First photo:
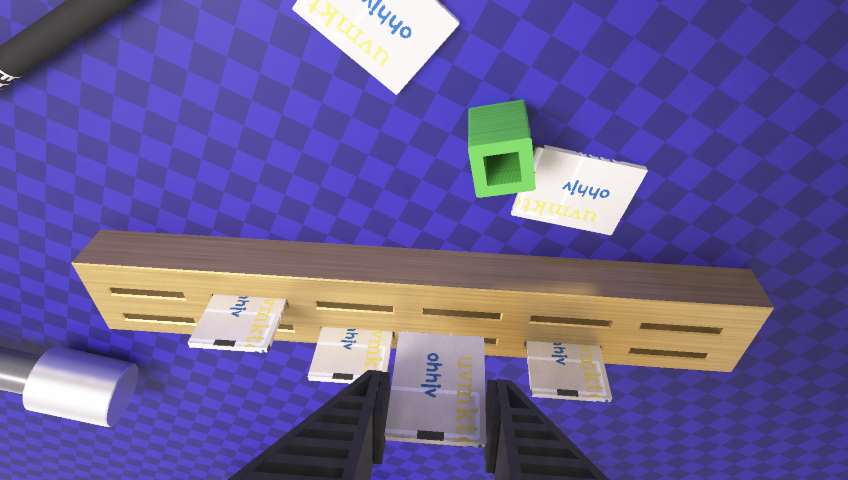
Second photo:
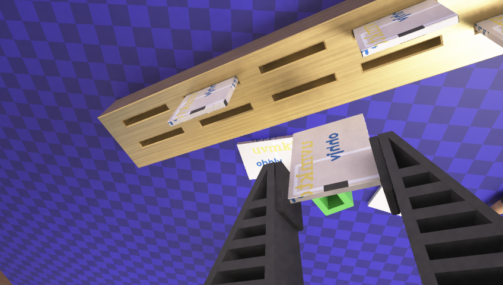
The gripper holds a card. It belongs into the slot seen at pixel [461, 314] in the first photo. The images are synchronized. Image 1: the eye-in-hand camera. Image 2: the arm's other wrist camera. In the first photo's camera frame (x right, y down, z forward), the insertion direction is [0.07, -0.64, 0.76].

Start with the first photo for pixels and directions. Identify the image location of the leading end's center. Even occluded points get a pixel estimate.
(441, 335)
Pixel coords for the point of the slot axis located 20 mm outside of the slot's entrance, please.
(460, 366)
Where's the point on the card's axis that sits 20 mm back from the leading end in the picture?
(437, 397)
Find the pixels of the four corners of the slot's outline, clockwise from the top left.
(422, 309), (501, 314), (499, 320), (422, 315)
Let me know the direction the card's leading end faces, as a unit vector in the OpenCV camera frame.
[0.07, -0.64, 0.76]
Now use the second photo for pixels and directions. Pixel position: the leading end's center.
(327, 126)
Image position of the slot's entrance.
(302, 88)
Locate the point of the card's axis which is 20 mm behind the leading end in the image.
(330, 163)
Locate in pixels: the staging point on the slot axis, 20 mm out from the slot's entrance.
(301, 115)
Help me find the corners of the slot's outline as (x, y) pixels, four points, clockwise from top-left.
(271, 96), (334, 73), (336, 80), (274, 102)
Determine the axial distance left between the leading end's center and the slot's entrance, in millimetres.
16.4
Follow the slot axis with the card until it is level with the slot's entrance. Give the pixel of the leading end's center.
(325, 103)
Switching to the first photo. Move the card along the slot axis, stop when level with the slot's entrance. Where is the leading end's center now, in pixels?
(443, 294)
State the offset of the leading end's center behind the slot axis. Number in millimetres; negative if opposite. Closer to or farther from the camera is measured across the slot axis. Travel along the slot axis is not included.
-9.0
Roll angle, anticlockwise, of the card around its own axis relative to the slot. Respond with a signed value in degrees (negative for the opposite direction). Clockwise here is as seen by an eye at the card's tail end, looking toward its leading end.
0
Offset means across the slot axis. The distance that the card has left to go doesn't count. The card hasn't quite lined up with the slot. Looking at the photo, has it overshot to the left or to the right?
It has overshot to the left.
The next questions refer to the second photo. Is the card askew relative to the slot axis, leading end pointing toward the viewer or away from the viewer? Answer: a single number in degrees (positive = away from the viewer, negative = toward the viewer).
0
